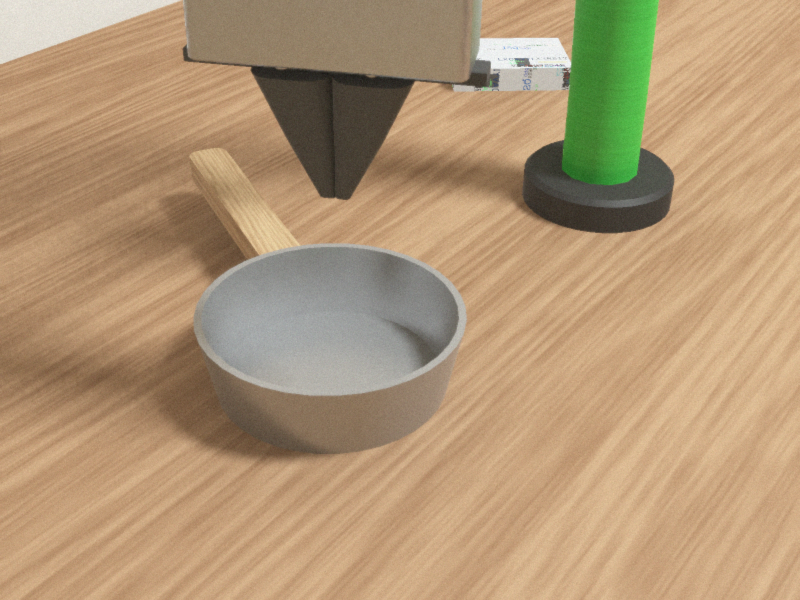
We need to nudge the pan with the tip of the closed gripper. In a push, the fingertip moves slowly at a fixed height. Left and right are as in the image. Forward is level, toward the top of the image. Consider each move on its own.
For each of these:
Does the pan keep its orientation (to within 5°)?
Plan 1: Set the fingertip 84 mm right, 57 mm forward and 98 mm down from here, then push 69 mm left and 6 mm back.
No
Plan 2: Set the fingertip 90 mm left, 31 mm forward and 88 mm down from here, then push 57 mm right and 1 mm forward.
Yes
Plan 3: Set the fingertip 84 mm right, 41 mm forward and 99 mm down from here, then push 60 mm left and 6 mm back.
Yes
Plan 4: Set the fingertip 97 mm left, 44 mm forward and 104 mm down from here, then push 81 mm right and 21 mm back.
No
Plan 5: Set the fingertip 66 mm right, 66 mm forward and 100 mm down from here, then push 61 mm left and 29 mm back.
Yes
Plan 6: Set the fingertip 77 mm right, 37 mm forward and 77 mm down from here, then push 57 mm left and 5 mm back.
Yes
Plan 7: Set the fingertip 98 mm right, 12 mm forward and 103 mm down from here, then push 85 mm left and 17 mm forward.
Yes
